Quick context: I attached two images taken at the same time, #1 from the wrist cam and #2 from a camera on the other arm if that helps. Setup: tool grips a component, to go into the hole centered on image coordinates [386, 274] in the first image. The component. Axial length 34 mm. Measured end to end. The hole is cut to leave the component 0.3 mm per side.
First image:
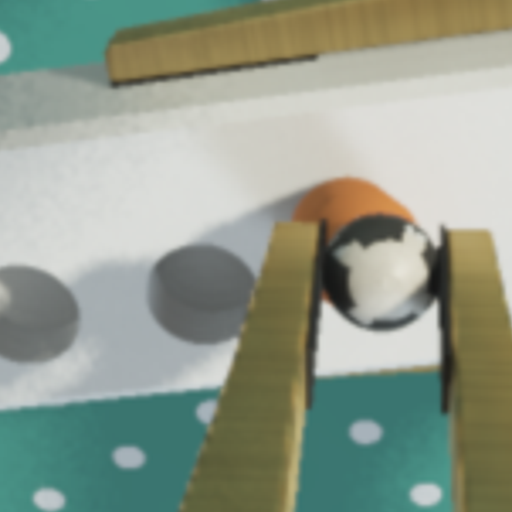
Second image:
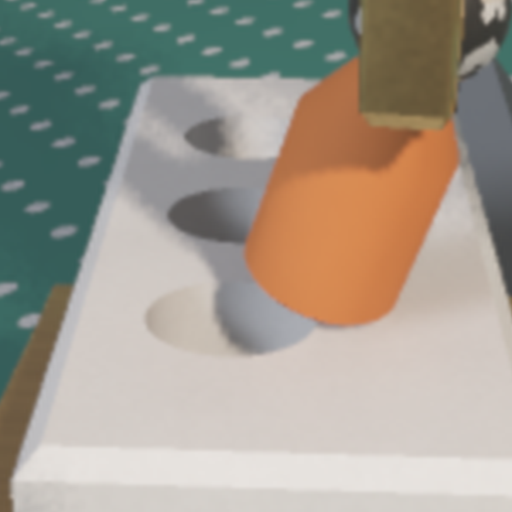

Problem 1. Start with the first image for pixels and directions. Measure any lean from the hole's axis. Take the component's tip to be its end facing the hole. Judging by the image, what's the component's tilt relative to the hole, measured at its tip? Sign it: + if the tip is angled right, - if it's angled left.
-9°
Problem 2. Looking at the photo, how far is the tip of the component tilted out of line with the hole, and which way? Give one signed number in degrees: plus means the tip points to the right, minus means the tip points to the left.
-9°
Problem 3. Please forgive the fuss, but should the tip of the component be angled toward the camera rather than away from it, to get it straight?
Yes
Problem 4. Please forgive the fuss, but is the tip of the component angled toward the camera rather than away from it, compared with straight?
No
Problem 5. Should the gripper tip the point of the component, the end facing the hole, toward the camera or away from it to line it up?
Toward the camera
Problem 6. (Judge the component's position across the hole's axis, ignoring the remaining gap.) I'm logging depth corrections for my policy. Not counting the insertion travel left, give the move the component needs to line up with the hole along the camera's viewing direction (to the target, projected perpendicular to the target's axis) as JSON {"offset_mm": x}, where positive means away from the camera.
{"offset_mm": 6.8}
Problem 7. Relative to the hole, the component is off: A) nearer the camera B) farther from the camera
A
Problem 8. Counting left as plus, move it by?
-5.3 mm
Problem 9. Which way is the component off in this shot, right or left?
It's off to the left.
